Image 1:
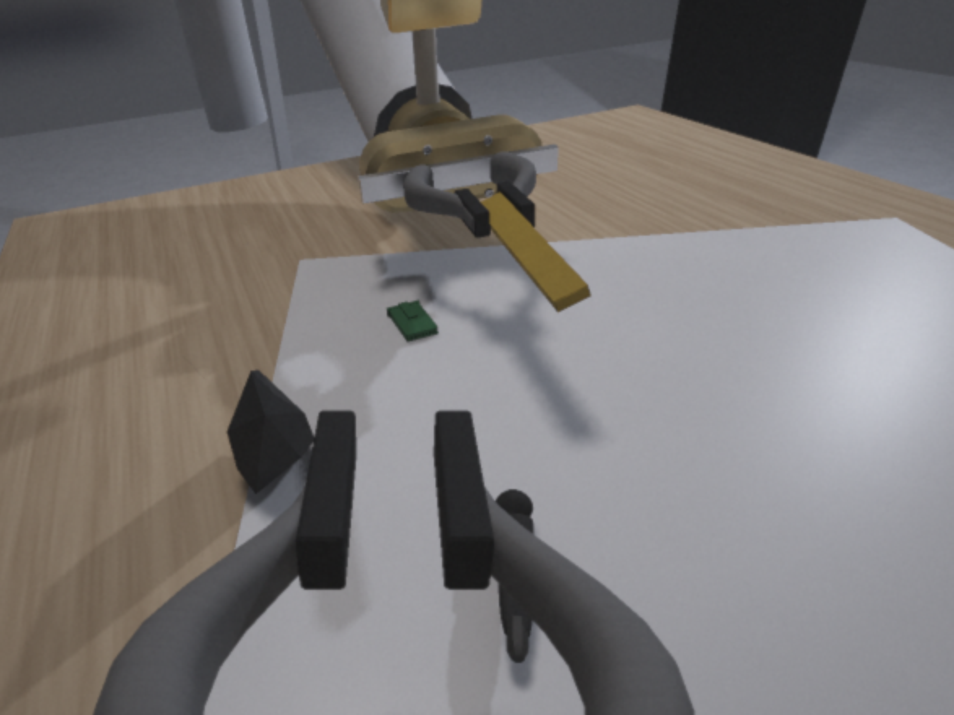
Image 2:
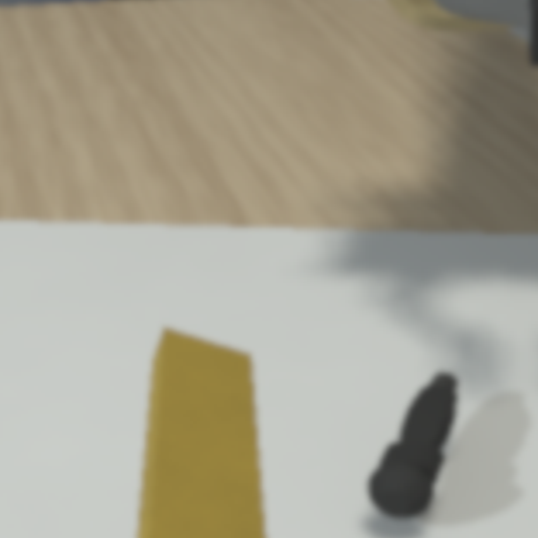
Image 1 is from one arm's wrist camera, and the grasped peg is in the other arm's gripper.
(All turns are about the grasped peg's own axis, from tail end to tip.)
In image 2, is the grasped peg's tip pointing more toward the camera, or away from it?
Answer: Away
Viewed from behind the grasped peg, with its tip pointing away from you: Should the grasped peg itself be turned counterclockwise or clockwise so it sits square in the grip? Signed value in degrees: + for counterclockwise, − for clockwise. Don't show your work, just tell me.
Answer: 19
